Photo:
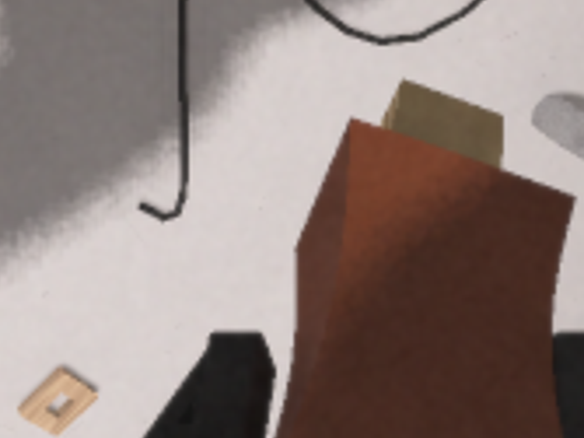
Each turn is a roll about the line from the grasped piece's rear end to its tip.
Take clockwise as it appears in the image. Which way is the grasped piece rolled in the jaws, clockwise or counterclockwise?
Clockwise
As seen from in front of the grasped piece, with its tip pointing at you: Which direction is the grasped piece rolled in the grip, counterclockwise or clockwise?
Counterclockwise
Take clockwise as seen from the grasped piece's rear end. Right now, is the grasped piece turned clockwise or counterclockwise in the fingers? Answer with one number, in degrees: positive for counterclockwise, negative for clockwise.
-24.6
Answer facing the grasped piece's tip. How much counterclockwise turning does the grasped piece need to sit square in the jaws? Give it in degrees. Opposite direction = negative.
-24.6
